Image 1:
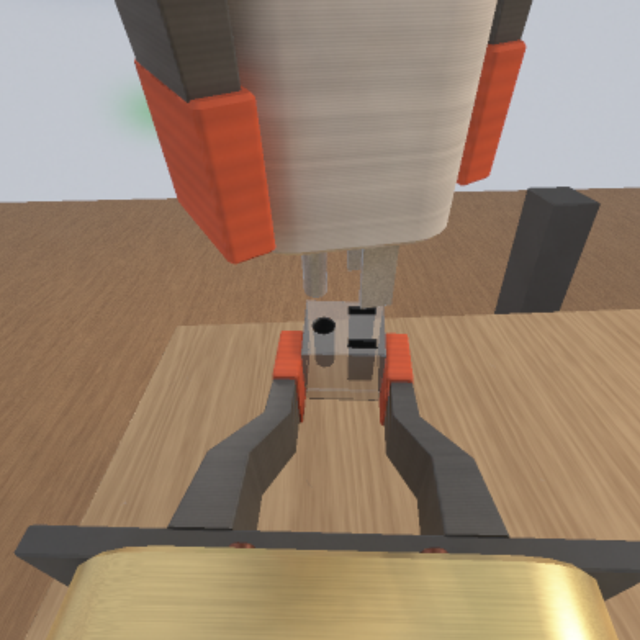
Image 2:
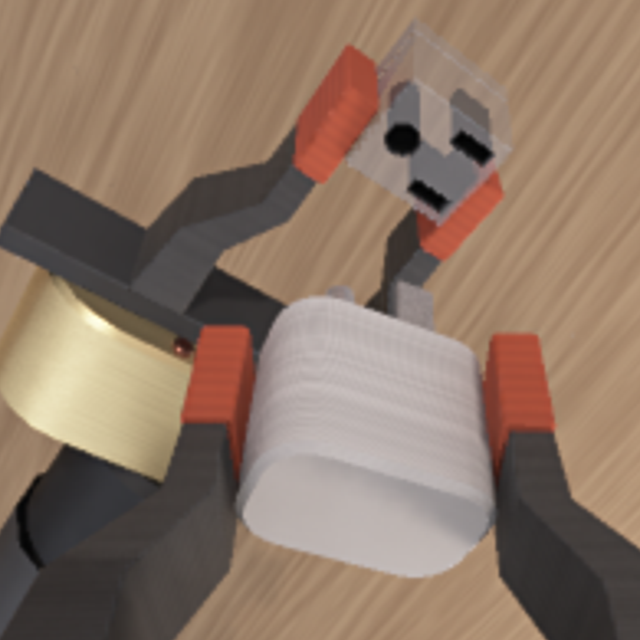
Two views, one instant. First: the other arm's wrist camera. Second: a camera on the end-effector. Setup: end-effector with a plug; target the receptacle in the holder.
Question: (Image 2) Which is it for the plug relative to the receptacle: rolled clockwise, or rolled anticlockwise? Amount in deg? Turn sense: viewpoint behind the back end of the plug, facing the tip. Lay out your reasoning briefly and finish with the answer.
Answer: Across its tip, its midline runs from (327, 289) to (413, 320)
Matched to the receptacle, that would run from (332, 282) to (408, 327)
So it's rolled about 12° anticlockwise
So: 12 degrees anticlockwise
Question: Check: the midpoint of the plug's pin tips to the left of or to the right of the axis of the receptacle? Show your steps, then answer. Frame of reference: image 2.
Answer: Tip at (371, 305), receptacle at (428, 157)
Gap along the axis ≈ 27.1 mm
Pushed straight in, it lands at (378, 211)
Its miss has a component of 47.5 px to the left
Scale that way ≈ 5.27 px/mm
Offset = 47.5 / 5.27 = 9.0 mm
So: Left
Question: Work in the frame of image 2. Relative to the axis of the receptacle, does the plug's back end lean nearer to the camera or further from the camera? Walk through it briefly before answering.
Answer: If it were straight, the plug would be seen about 42° from end-on
It's seen about 38° from end-on
Its back end leans 42 - 38 = 4° nearer to the camera, so its tip points further from the camera
So: Nearer
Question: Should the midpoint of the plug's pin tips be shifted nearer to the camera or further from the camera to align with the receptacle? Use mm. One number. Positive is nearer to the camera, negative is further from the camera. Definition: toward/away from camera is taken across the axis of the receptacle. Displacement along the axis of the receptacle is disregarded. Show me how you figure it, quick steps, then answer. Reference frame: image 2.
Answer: Image 2: tip at (371, 305), receptacle at (428, 157)
Image 1: tip at (343, 288), receptacle at (344, 326)
Let g be the gap along the axis, d the offset away from image 2's camera, and s the offset to the right in image 2
s ≈ -9.0 mm
In image 2 it looks 24.3 mm out along the axis: 0.53 g + 0.85 d + 0.05 s = 24.3
In image 1 it looks 7.6 mm out along the axis: 0.69 g - 0.59 d + 0.42 s = 7.6
Solving: g = 27.0 mm, d = 12.3 mm
So: 12.3
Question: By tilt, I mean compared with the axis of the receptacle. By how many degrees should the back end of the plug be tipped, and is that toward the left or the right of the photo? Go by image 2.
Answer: 2°, toward the left.
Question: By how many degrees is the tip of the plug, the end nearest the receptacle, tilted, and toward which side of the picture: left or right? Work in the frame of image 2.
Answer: 2° to the left
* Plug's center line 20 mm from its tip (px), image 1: (345, 191)
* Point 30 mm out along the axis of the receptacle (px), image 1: (347, 232)
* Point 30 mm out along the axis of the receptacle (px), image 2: (427, 262)
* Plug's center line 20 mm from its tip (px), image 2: (369, 385)
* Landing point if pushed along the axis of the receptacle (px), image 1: (342, 368)
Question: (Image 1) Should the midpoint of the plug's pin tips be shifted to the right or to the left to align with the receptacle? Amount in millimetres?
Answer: 0.4 mm right
